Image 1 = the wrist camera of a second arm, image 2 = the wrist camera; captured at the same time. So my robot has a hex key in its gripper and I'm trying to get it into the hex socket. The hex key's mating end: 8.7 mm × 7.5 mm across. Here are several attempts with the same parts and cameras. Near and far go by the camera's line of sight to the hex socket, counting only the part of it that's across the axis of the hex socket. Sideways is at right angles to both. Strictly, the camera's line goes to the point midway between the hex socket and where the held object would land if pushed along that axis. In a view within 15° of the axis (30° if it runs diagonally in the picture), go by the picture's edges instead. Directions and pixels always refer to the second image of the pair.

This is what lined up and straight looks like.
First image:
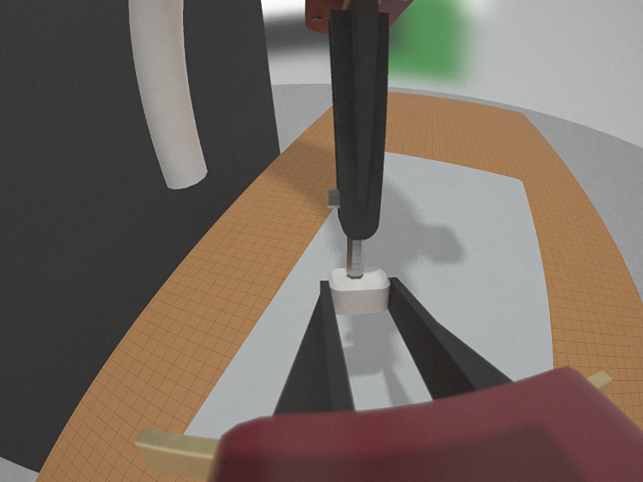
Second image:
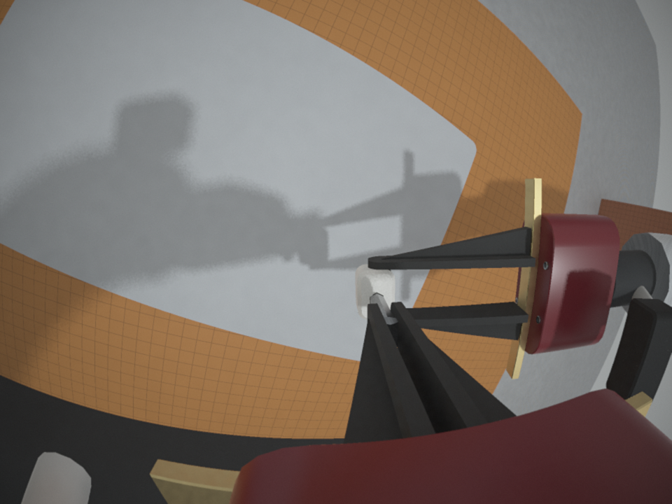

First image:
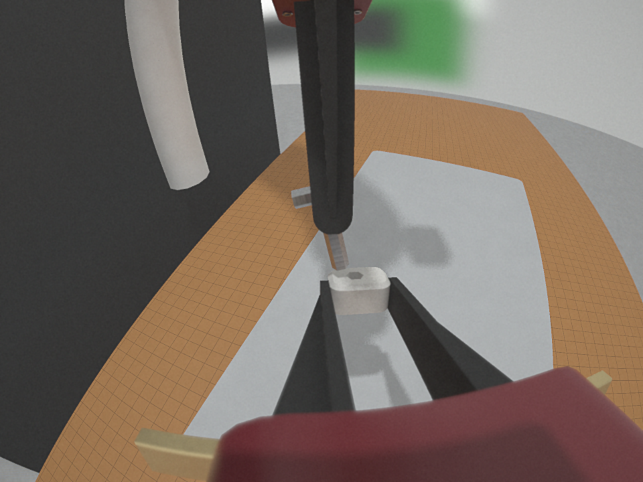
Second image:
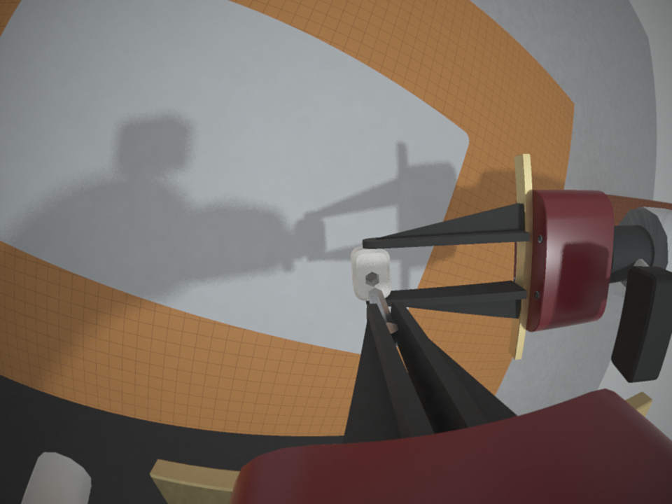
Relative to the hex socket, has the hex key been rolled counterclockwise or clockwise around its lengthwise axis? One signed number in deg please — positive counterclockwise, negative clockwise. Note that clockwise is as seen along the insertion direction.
-2
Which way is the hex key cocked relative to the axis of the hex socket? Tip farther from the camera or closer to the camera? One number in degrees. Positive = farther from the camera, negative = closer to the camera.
-13

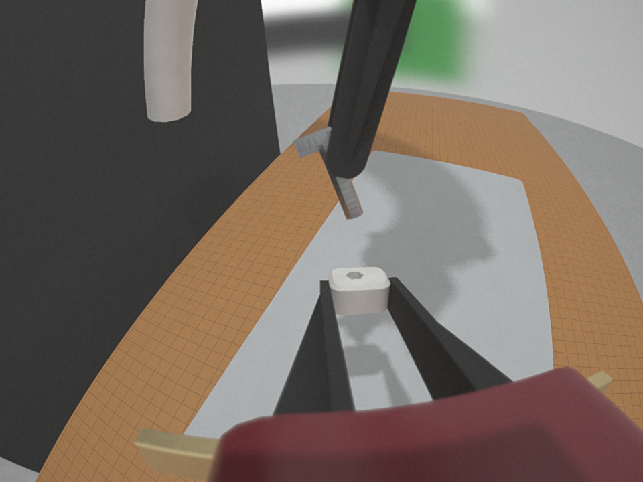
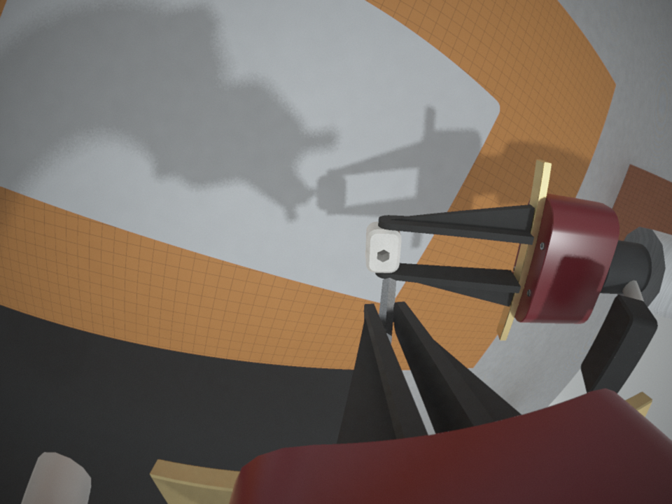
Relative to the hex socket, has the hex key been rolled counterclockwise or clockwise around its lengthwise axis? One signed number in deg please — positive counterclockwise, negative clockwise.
3
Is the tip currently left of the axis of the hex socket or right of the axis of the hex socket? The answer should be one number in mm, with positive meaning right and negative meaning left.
1
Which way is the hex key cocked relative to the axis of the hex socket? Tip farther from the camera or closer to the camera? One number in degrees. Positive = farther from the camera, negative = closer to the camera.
-19

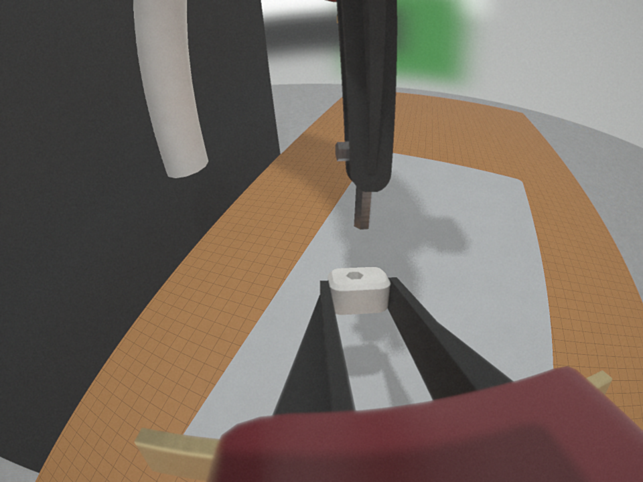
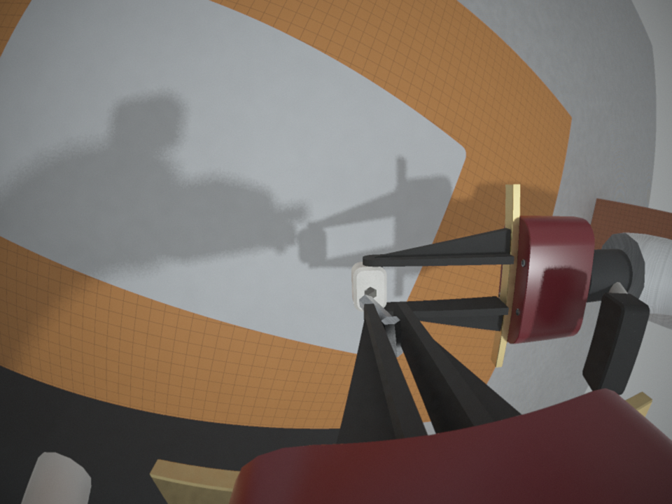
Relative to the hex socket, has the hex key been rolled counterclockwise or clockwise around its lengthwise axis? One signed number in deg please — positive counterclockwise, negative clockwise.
7
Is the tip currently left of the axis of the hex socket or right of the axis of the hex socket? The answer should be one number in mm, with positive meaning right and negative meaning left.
-4

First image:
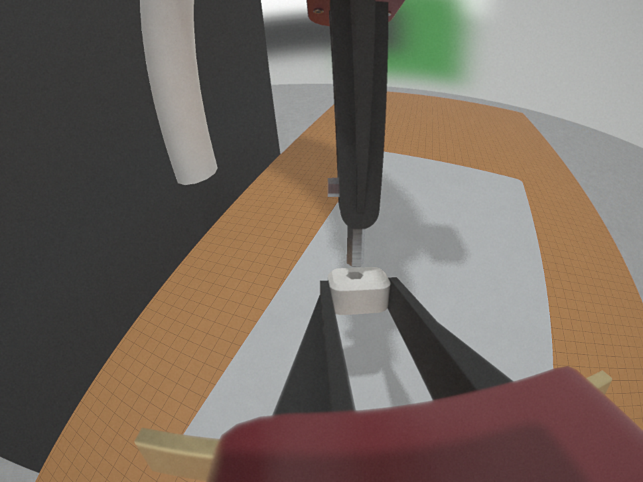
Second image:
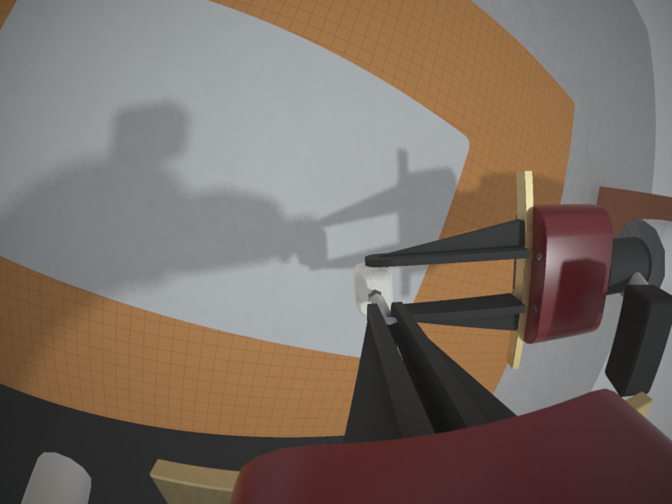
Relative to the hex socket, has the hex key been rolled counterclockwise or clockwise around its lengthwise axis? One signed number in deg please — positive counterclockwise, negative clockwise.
0
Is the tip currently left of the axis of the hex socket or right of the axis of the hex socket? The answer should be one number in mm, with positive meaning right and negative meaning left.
0
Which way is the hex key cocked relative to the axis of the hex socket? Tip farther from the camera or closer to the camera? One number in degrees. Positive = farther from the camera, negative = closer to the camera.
0

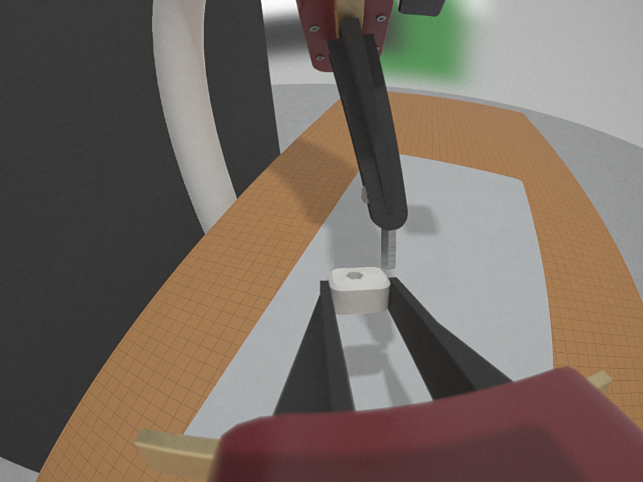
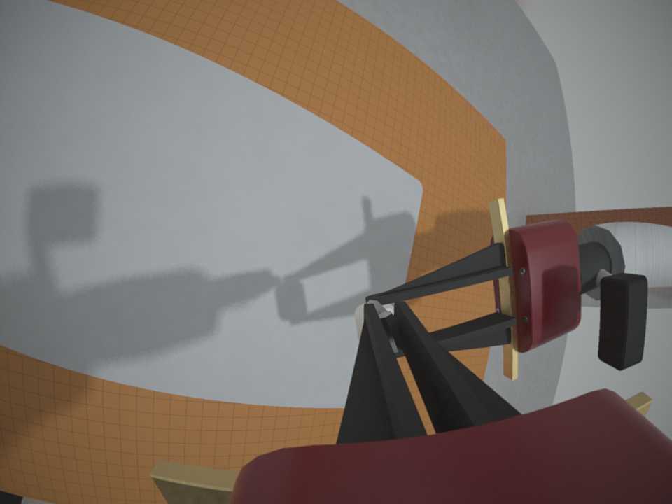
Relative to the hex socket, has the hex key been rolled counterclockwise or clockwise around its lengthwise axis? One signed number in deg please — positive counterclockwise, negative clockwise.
12
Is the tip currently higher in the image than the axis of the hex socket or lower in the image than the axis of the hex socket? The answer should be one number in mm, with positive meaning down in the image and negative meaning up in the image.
-12
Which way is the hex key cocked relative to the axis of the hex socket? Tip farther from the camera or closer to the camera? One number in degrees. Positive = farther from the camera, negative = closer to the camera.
9
